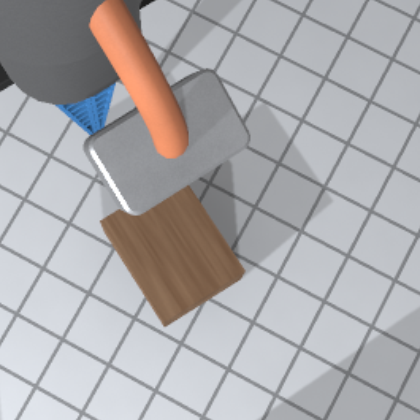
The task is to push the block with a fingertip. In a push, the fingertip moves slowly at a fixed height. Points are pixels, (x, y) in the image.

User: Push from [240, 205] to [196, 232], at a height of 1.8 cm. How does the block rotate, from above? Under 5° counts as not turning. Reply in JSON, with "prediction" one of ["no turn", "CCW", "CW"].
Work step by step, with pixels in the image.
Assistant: In the image, it goes mostly left.
The center of mass is at [172, 251].
The push's line passes through the center of mass.
Pushing left, through the center of mass, slides it with almost no turn.
Answer: {"prediction": "no turn"}
